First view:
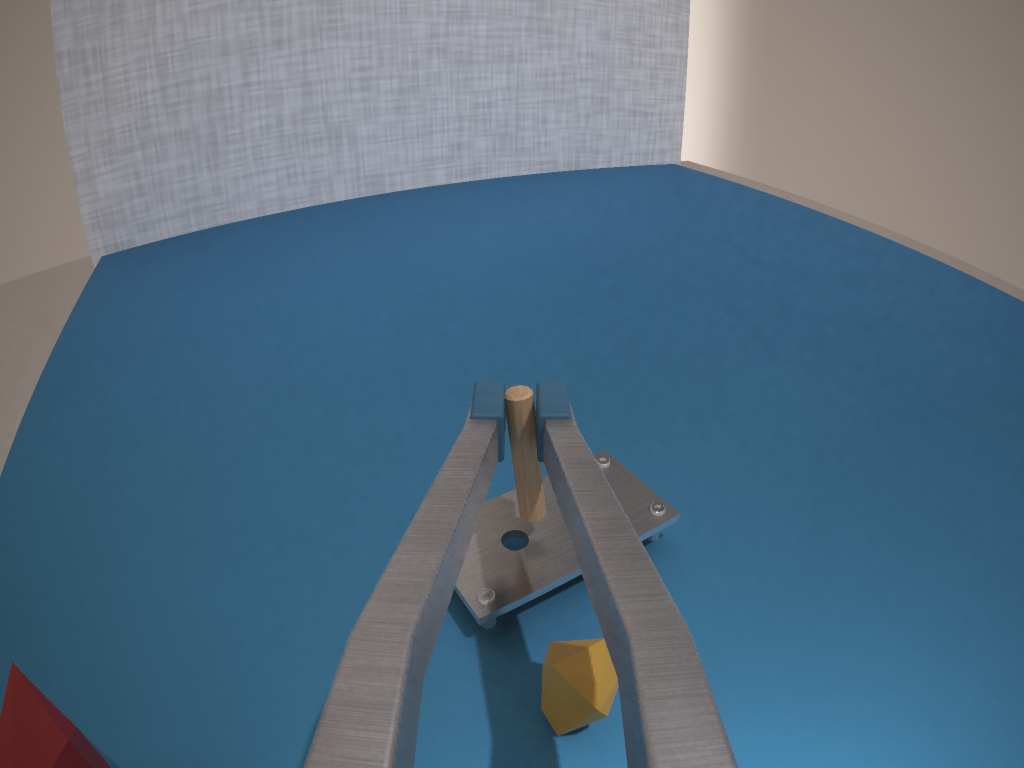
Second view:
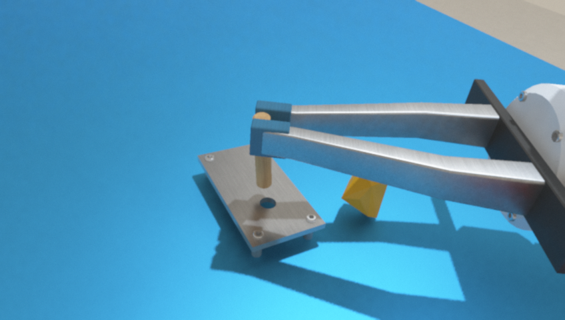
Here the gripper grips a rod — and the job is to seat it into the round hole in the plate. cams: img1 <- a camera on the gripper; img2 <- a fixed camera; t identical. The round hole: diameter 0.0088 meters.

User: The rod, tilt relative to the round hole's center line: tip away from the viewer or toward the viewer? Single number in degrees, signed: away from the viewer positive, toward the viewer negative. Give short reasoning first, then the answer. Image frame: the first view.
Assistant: If it were straight, the rod would be seen about 45° from end-on
It's seen about 50° from end-on
Its tail end leans 50 - 45 = 5° away from the viewer, so its tip points toward the viewer
Answer: -5
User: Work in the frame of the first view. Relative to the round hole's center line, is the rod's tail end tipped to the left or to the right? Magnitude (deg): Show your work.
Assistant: Tip at (533, 515)
30 mm back along its center line: (523, 433)
If it were straight, that would be at (534, 438)
The difference has a component of 11.4 px to the left
At about 3.59 px/mm, that's 11.4 / 3.59 = 3.2 mm
Its tail end leans asin(3.2 / 30) = 6° that way, so its tip points to the right
Answer: 6° left
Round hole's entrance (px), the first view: (515, 540)
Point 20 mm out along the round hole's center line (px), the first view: (514, 493)
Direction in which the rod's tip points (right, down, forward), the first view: [0.10, 0.89, 0.44]
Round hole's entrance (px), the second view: (267, 202)
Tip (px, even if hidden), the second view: (264, 183)
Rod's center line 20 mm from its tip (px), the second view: (263, 155)
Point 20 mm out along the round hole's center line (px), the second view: (271, 173)
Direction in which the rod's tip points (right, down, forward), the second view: [0.01, 0.74, 0.67]
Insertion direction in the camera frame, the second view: [-0.10, 0.80, 0.59]
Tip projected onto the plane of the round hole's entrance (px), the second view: (262, 195)
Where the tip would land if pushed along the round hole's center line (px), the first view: (532, 532)
